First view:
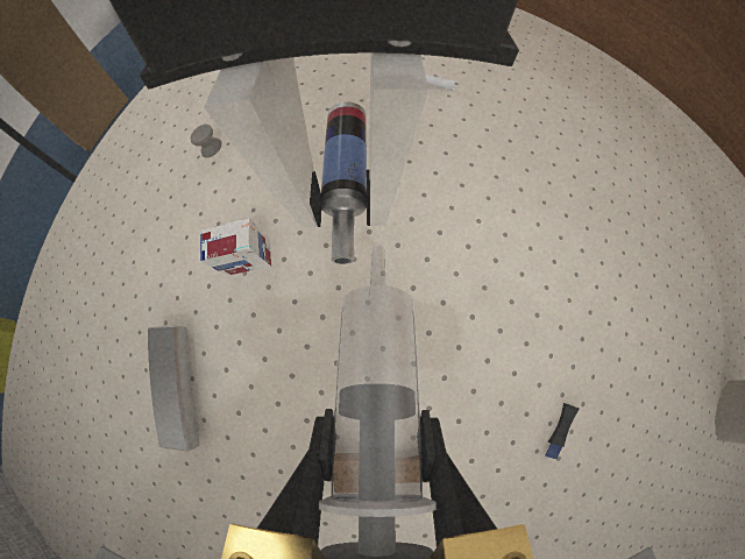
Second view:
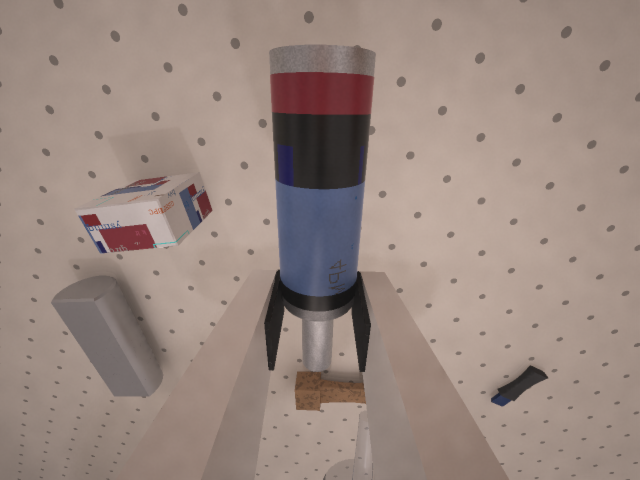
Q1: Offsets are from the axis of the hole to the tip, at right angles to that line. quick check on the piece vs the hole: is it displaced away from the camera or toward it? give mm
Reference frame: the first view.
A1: toward the camera, 18 mm
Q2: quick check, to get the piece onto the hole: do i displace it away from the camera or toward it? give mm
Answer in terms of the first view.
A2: away from the camera, 18 mm
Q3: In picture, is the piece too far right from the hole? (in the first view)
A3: Yes
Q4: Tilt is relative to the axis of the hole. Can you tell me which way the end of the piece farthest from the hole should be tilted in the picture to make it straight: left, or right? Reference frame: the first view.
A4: Right
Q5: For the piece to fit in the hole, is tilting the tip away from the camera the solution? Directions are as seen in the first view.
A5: No
